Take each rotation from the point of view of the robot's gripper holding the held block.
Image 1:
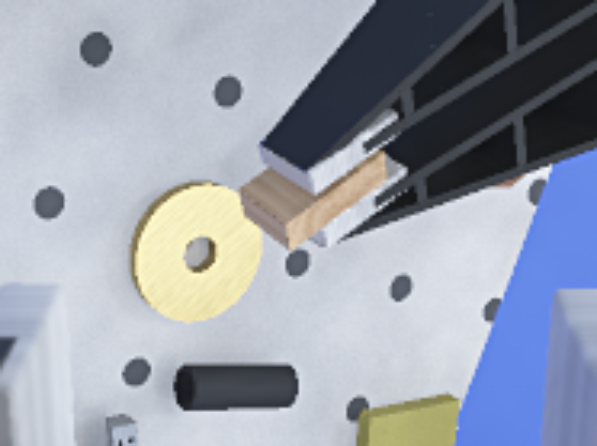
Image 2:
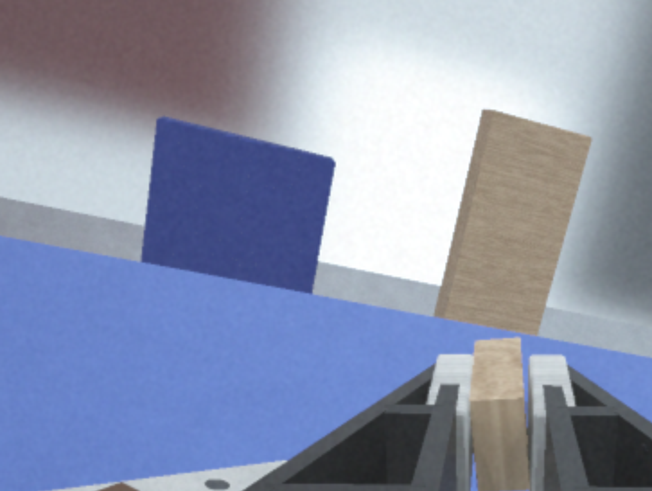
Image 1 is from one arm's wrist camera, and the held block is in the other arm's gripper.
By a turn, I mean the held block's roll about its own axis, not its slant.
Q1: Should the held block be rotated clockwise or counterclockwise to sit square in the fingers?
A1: clockwise
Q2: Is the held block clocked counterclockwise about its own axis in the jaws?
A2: yes
